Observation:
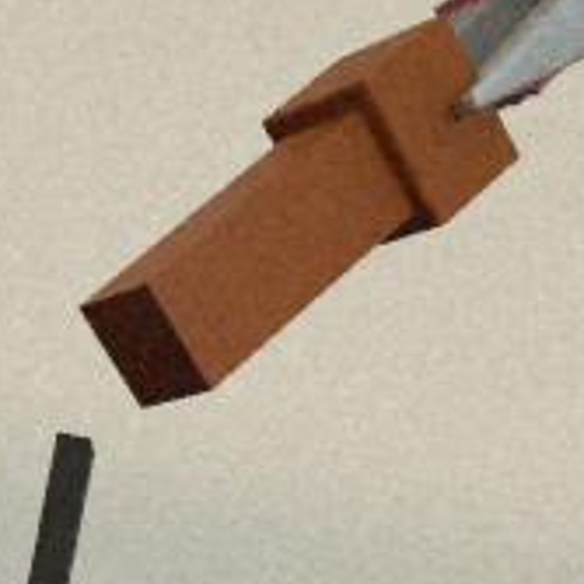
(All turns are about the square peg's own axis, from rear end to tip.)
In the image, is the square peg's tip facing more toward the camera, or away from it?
Toward
